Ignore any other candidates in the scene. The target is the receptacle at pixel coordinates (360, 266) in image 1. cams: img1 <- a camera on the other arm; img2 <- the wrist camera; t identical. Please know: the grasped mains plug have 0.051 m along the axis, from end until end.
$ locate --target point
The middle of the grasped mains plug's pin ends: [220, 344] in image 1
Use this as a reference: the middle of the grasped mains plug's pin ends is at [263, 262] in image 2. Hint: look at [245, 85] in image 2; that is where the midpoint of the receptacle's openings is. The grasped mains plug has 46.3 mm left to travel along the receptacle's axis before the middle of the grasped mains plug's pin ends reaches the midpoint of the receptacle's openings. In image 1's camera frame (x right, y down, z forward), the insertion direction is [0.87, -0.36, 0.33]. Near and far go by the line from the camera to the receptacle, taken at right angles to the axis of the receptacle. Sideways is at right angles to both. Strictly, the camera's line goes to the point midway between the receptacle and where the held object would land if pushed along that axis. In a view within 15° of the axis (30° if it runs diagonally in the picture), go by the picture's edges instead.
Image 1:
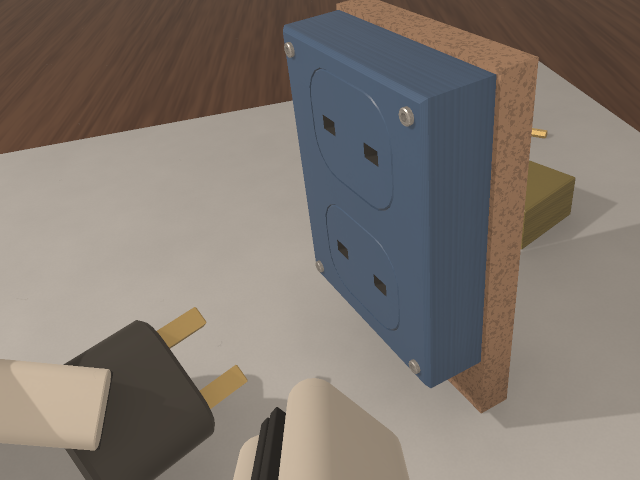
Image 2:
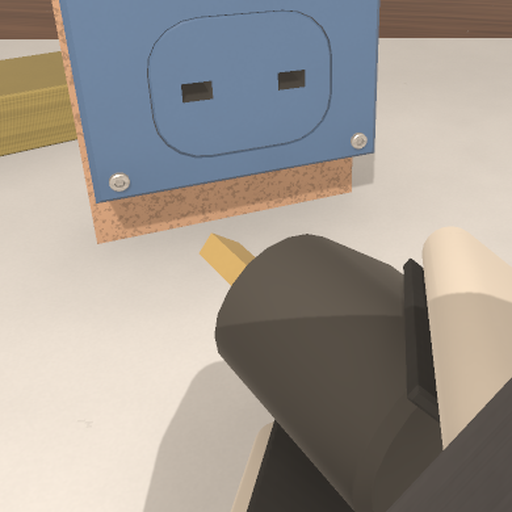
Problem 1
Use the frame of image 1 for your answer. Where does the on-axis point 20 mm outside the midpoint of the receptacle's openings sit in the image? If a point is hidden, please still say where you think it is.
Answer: [303, 291]
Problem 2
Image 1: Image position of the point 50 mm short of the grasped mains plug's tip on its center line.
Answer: [73, 446]
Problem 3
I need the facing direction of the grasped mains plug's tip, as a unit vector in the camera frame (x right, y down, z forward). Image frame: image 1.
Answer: [0.72, -0.47, 0.52]
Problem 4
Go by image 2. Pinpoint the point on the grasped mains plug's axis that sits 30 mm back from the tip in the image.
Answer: [368, 356]
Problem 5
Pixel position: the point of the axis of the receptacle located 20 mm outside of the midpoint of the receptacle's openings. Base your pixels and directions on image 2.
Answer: [271, 119]
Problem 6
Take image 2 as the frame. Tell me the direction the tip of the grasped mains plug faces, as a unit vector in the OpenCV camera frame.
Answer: [-0.66, -0.36, 0.66]
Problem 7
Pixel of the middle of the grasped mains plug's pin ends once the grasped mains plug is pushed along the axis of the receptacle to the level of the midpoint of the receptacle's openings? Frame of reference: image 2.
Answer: [207, 152]
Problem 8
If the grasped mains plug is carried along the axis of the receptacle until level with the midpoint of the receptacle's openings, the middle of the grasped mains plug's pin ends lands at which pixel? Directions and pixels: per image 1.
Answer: [348, 287]
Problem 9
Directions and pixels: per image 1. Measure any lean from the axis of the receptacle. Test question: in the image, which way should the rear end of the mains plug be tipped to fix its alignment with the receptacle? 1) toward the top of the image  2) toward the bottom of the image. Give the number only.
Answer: 1
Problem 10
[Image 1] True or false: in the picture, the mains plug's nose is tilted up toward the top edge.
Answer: True
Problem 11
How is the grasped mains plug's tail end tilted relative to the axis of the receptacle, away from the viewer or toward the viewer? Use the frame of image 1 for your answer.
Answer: toward
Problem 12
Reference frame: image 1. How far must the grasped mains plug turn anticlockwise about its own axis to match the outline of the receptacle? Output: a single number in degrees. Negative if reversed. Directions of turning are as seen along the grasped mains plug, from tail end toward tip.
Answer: 39.8
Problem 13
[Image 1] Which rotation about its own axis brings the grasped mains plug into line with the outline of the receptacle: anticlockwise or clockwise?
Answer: anticlockwise
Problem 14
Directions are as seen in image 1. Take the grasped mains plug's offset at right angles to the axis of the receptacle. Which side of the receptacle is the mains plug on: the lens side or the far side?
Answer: the far side
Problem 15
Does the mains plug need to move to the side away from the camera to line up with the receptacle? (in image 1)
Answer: No
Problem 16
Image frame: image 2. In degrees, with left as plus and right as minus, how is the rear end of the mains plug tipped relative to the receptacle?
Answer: -13.9°
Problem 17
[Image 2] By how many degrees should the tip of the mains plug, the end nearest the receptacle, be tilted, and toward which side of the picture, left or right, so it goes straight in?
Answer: 13.9° to the right
